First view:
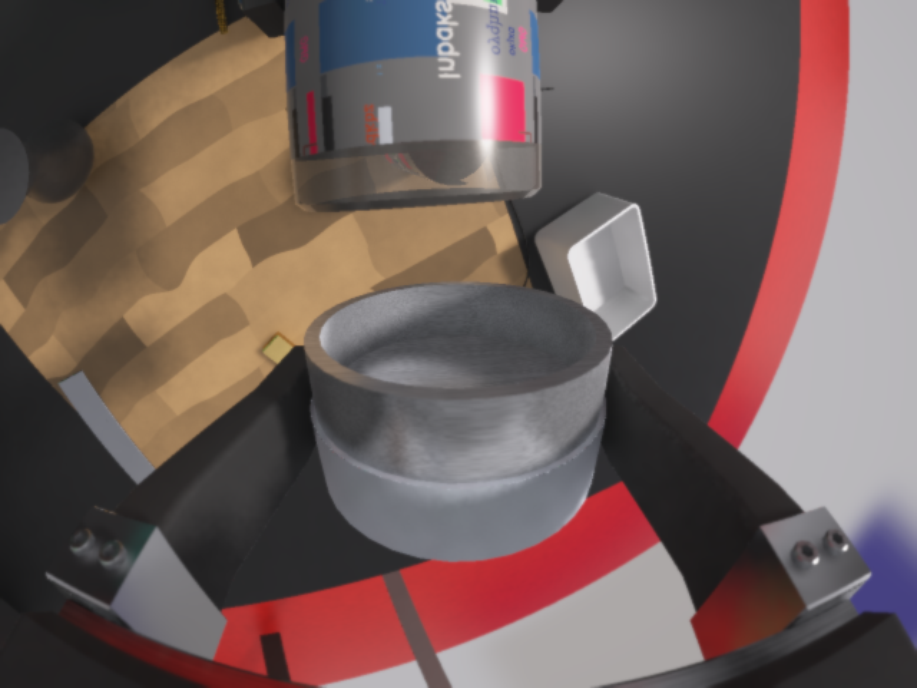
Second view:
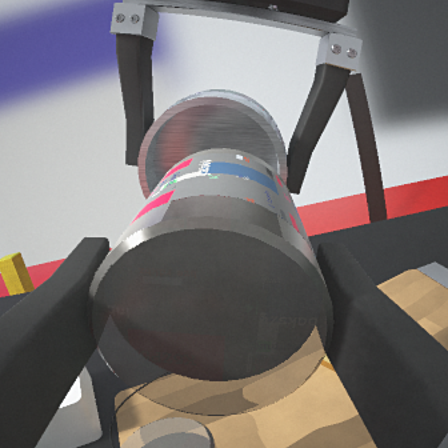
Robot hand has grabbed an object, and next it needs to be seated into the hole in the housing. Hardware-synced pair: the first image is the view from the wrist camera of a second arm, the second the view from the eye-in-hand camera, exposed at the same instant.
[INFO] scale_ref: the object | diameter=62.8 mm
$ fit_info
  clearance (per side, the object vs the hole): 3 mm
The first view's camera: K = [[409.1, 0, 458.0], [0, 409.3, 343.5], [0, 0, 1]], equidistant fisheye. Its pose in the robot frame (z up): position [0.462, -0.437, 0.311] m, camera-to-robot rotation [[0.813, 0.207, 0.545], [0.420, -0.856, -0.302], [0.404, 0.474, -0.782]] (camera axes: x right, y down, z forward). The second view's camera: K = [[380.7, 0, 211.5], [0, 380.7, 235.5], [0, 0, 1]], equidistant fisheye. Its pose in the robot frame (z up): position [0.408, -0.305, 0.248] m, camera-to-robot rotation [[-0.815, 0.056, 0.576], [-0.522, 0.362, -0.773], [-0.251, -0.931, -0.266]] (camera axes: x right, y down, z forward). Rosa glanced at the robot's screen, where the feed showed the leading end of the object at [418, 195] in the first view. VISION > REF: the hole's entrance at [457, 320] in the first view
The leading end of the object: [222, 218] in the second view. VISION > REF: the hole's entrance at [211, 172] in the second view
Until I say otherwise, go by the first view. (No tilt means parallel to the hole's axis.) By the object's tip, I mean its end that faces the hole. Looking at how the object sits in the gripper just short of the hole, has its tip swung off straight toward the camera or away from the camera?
Its tip has swung 2° away from the camera.
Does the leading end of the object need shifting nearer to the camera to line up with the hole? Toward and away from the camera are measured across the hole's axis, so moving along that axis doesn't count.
Yes
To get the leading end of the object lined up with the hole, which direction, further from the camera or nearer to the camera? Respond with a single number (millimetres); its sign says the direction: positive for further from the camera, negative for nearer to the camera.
-11
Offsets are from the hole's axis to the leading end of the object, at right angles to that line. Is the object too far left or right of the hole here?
left
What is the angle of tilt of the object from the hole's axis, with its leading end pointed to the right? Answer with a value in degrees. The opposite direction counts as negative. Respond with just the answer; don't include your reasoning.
2
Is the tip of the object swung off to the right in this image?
Yes.
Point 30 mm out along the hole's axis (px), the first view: [457, 199]
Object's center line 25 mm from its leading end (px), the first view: [413, 101]
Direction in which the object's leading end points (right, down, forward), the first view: [0.04, 0.90, 0.43]
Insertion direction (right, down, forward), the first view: [0.00, 0.92, 0.40]
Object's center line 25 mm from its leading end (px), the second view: [219, 241]
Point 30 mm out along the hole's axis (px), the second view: [203, 190]
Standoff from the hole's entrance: 30 mm
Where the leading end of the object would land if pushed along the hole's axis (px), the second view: [227, 195]
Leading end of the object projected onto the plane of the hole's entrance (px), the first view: [421, 307]
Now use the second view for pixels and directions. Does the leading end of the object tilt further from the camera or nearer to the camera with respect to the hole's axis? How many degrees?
2° further
